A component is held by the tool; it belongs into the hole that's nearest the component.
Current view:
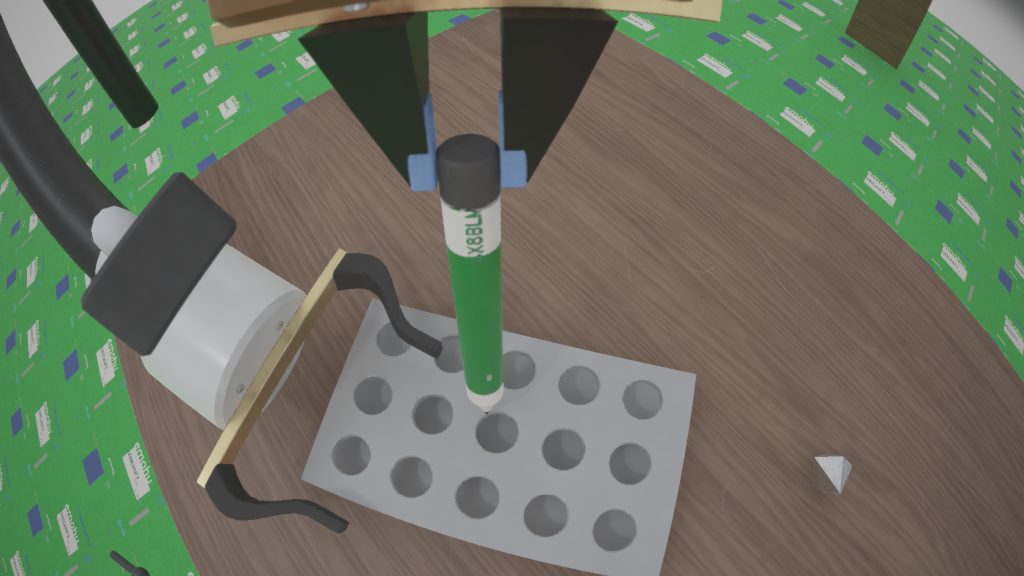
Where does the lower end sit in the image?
(486, 412)
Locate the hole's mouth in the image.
(496, 432)
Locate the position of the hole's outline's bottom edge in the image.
(496, 452)
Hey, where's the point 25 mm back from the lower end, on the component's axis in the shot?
(484, 388)
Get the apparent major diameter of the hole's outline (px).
43
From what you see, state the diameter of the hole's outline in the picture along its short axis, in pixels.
41
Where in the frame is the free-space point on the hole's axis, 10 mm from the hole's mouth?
(495, 428)
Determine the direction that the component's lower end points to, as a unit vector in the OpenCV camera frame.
[0.01, 0.67, 0.74]
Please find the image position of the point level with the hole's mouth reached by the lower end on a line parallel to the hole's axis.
(487, 413)
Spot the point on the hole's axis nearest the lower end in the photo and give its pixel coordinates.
(496, 431)
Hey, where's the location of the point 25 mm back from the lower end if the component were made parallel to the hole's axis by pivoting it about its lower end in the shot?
(482, 400)
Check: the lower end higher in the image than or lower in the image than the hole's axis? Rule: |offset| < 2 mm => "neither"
Higher
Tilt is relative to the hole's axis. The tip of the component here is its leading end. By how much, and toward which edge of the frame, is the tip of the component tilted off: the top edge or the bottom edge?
13° toward the bottom edge
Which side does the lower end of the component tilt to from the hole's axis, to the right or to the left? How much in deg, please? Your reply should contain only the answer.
2 deg left
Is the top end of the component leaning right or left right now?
Right
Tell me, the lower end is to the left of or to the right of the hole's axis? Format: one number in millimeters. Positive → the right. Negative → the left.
-4.7
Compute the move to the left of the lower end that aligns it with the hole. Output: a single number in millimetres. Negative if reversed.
-4.7
